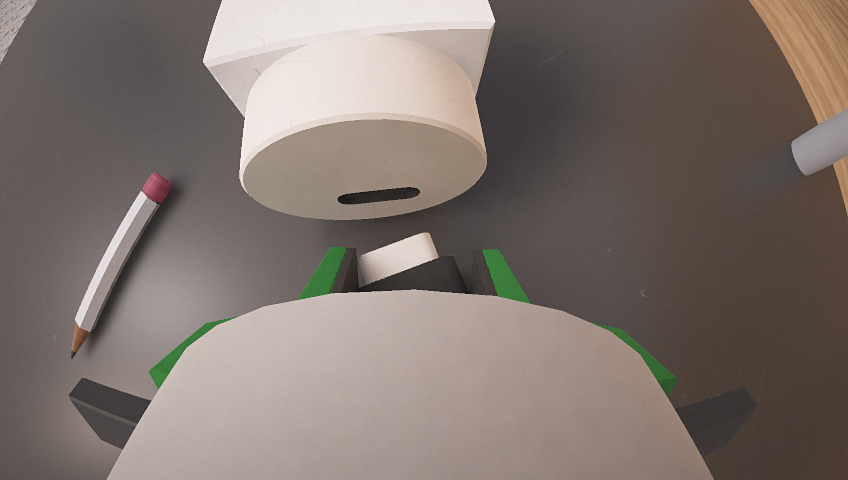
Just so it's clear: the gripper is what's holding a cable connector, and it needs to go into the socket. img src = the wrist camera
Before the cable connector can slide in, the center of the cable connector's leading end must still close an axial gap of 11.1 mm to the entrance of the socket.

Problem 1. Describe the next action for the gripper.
Swing the cable connector's rear end 15° left, pivoting on its leading end. Move the cable connector 2 mm left and 7 mm closer to the camera. Then slide it straight in.
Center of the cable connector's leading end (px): (392, 246)
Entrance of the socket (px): (378, 196)
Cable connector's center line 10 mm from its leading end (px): (407, 284)
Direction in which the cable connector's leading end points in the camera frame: [-0.36, -0.91, 0.20]
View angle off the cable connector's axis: 78°
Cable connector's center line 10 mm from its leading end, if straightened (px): (396, 287)
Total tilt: 15°
